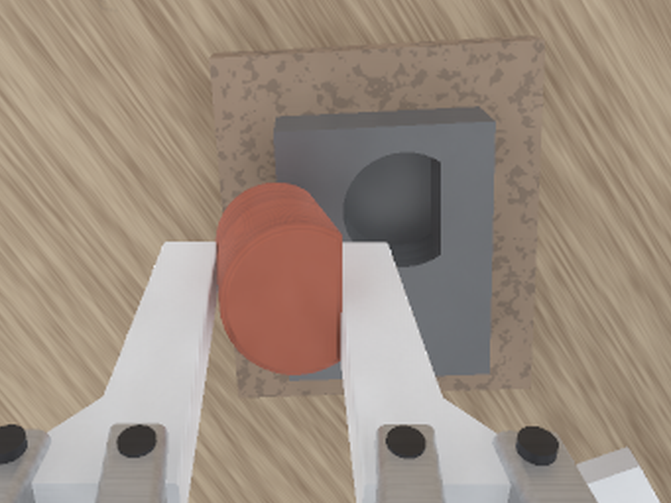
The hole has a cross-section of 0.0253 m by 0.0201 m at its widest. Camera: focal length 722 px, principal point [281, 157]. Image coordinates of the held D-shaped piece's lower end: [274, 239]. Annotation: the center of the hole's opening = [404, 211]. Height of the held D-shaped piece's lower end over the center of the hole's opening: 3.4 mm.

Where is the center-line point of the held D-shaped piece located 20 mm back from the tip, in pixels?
[285, 266]
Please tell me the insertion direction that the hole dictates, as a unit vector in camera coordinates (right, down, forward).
[0.03, -0.28, 0.96]
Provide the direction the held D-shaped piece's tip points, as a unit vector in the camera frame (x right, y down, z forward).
[-0.10, -0.13, 0.99]
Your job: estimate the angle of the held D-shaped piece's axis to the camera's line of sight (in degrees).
15
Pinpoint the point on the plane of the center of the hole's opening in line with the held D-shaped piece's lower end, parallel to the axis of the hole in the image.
[275, 232]
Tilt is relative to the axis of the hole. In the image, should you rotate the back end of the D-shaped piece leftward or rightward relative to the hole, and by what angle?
Leftward, 9°
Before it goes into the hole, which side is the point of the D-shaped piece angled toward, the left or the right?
It's angled toward the left.
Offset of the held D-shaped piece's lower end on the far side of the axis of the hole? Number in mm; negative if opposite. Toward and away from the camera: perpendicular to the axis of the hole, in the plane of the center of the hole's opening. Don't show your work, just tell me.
1.4
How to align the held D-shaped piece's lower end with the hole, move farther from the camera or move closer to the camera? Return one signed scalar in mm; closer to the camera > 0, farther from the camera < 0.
1.4
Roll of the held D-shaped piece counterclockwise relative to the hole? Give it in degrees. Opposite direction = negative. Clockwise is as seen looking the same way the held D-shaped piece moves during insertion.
-3
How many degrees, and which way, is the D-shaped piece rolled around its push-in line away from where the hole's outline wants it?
3° clockwise.
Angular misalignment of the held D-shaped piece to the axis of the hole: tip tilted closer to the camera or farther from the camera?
farther
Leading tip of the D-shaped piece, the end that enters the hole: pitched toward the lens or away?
Away
